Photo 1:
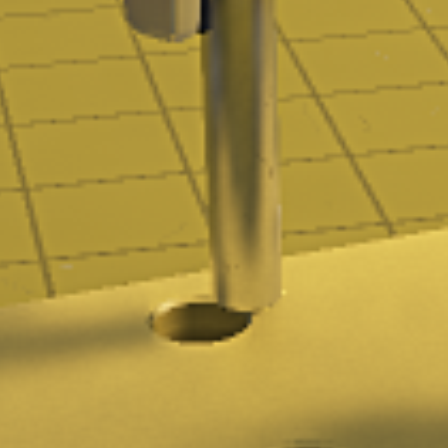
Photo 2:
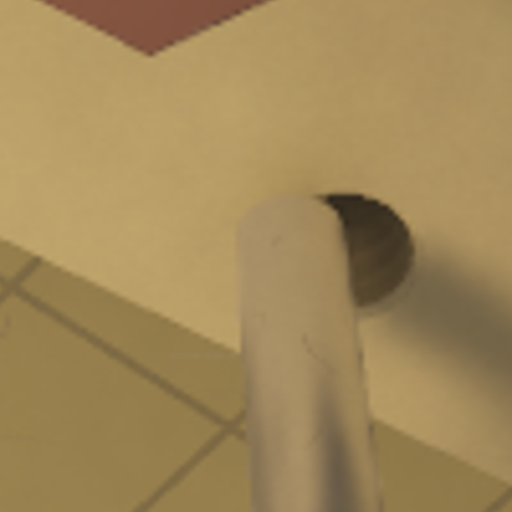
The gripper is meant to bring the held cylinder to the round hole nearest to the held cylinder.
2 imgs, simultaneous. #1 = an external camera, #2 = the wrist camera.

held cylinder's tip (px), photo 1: (247, 300)
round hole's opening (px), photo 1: (200, 318)
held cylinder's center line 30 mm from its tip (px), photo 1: (238, 51)
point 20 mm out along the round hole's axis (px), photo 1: (192, 157)
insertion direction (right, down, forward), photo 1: [0.03, 0.83, 0.56]
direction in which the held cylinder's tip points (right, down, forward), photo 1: [0.03, 0.83, 0.56]
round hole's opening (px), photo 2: (342, 258)
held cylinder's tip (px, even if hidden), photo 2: (289, 233)
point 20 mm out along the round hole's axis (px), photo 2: (368, 447)
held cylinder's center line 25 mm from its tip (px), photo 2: (314, 478)
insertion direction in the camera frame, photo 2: [0.00, -0.42, 0.91]
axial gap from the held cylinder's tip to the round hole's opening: 1.7 mm
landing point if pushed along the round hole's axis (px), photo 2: (287, 219)
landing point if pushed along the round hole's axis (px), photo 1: (247, 314)

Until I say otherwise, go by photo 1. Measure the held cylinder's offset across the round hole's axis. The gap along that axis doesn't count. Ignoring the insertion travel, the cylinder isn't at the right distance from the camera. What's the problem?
It's too far from the camera.

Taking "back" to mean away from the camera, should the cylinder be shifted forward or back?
forward

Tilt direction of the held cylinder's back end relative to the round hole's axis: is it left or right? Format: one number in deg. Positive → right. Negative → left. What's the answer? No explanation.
0

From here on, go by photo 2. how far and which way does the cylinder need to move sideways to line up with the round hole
3.7 mm right

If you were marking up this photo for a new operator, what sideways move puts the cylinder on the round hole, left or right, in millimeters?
Right, 3.7 mm

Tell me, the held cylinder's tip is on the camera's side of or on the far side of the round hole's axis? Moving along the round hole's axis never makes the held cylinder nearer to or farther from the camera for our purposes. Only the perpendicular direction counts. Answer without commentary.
camera's side

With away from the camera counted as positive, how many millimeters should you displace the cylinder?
4.1 mm
